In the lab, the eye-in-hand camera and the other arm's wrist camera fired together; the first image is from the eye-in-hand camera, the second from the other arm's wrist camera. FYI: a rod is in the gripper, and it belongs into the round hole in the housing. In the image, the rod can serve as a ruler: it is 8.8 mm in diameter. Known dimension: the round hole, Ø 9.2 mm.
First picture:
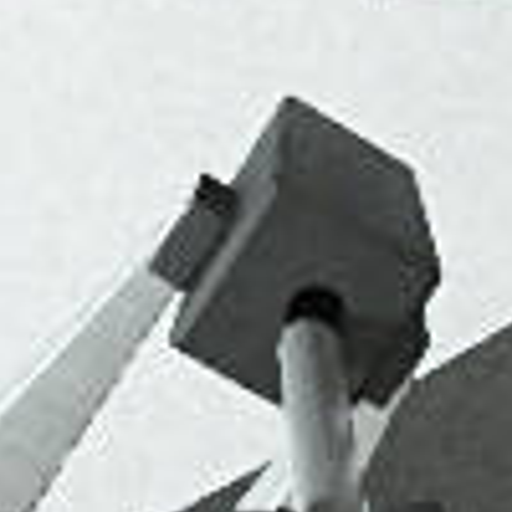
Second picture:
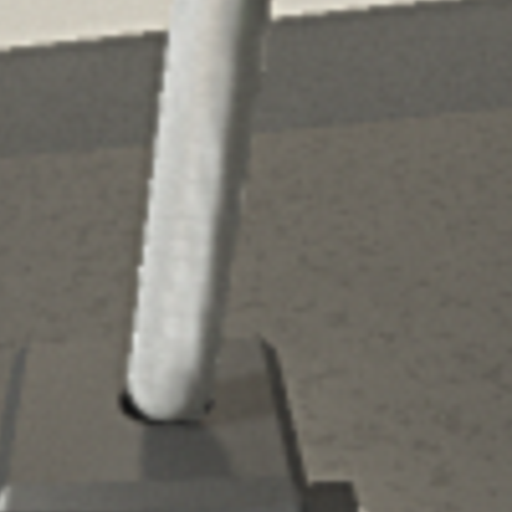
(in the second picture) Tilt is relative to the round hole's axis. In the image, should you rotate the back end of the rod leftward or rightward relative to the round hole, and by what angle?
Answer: Leftward, 7.3°
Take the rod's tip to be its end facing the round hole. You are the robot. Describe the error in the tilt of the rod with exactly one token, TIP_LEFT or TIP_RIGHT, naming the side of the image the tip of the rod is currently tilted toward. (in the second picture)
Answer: TIP_LEFT
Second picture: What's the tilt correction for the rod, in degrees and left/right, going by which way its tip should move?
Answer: 7.3° right
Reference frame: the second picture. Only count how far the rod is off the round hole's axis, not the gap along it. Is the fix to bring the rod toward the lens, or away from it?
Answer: Away from the lens, 3 mm.
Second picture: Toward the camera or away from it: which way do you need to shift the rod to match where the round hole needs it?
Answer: Away
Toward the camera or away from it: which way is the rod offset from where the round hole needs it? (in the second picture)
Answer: Toward
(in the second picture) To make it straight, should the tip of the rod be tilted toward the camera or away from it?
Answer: The tip should be tilted 3.3° toward the camera.
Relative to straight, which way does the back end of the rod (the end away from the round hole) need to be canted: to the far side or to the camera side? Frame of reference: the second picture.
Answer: Far side
